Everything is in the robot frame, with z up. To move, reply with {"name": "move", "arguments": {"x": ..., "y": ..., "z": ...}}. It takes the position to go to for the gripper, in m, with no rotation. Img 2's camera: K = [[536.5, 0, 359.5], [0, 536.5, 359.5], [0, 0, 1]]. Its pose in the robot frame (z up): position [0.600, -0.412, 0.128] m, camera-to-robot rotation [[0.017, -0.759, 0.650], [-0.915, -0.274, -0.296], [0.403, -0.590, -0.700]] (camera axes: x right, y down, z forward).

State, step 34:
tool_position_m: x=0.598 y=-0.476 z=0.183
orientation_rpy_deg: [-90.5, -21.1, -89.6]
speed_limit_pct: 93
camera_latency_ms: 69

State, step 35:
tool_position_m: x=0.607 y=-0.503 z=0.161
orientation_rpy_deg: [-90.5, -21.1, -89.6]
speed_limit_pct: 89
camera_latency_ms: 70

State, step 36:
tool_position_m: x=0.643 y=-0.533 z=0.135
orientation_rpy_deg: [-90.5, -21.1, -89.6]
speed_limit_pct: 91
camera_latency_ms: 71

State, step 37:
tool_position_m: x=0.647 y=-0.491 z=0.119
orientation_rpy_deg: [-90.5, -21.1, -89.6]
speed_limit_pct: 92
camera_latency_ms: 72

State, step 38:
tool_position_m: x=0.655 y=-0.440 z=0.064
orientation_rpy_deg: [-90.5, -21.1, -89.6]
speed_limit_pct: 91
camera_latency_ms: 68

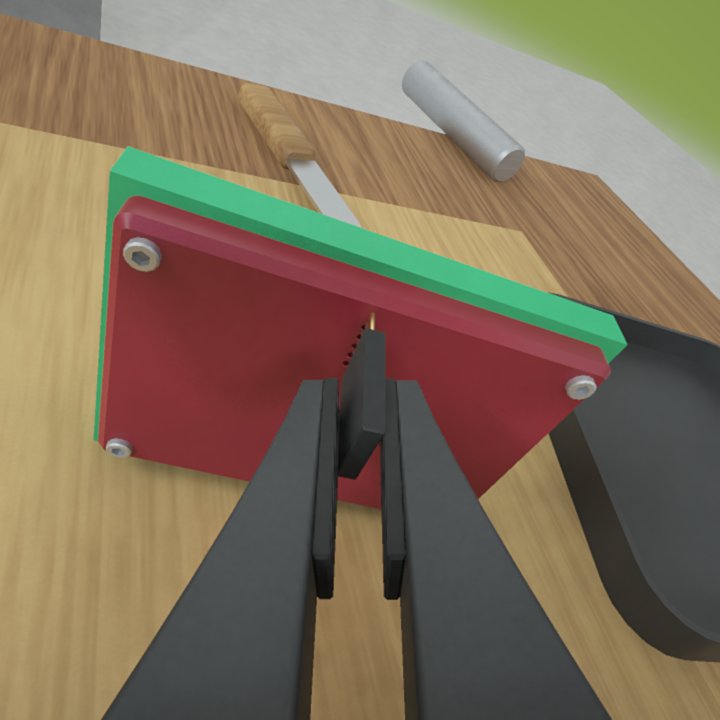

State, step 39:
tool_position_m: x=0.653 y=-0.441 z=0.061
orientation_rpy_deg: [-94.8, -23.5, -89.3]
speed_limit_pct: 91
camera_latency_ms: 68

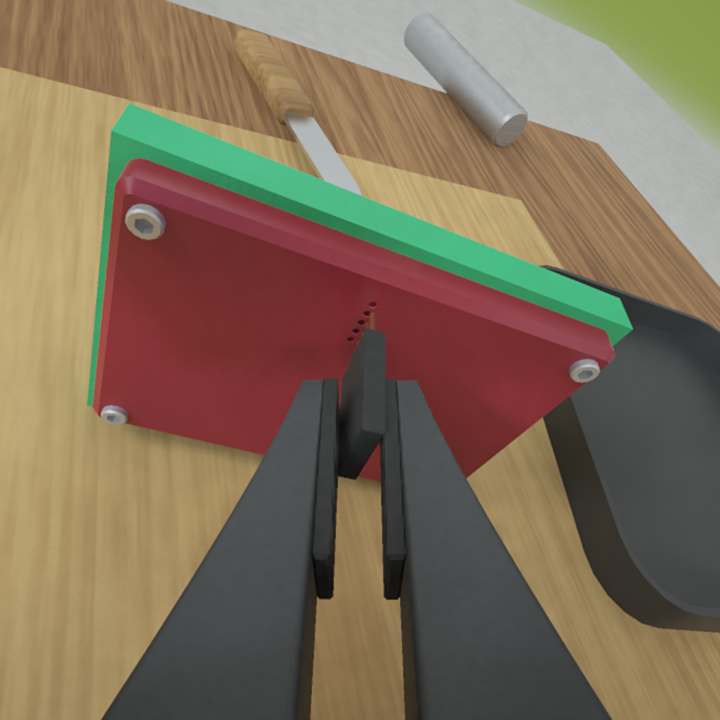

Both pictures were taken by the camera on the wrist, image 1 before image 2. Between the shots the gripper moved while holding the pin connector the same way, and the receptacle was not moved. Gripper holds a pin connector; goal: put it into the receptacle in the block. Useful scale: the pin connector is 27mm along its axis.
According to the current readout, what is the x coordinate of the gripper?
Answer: 0.653 m

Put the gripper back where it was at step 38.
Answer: {"name": "move", "arguments": {"x": 0.655, "y": -0.440, "z": 0.064}}

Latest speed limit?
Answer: 91%
